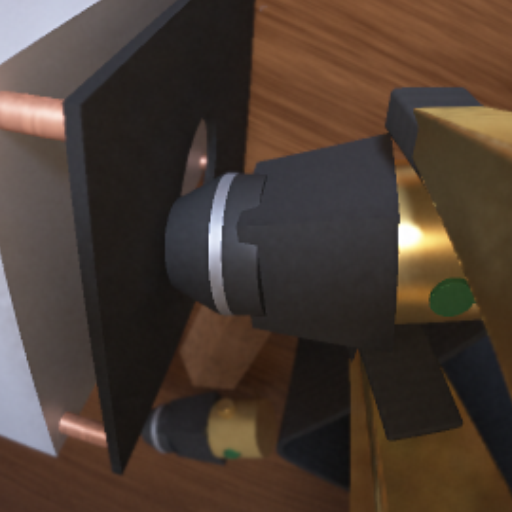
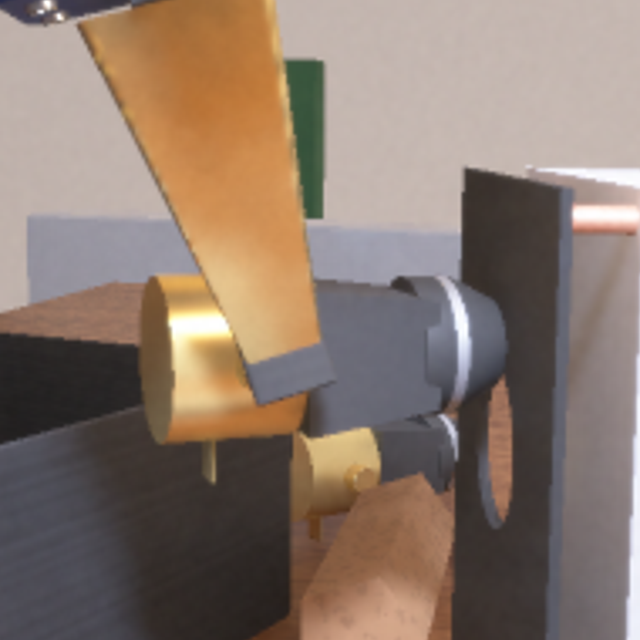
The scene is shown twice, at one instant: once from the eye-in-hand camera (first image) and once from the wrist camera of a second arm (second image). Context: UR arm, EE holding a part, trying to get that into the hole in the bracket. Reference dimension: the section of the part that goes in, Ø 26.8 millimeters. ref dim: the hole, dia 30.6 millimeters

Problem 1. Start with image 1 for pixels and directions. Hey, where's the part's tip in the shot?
x=181, y=243

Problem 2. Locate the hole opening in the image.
x=199, y=184

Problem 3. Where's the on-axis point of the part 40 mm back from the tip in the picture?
x=393, y=241

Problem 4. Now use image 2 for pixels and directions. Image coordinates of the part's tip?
x=487, y=342

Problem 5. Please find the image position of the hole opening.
x=494, y=446

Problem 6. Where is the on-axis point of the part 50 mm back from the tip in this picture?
x=230, y=355

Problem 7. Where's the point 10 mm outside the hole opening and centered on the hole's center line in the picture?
x=444, y=447

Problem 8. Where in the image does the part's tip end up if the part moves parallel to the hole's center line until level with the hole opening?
x=497, y=342

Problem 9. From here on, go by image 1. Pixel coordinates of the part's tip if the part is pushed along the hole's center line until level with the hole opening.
x=171, y=241

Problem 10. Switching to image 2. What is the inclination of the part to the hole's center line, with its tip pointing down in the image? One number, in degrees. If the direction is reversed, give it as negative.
-2.8

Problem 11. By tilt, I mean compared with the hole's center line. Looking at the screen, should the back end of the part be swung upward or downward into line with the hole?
upward

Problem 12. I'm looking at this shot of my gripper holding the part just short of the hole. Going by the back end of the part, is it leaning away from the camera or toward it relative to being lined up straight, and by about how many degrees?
Toward the camera, 11.2°

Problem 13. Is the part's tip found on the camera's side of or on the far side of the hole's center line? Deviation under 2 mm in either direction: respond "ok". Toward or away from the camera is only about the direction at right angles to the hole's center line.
Camera's side

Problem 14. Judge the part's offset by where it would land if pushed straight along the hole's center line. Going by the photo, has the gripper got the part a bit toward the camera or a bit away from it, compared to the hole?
A bit toward the camera, 4.0 mm.

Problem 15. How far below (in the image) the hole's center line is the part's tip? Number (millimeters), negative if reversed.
-20.5

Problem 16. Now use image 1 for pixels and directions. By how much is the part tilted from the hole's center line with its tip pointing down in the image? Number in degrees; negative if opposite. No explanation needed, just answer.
+9.4

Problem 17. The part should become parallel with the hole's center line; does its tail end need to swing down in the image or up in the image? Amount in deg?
Down, 9.4 degrees
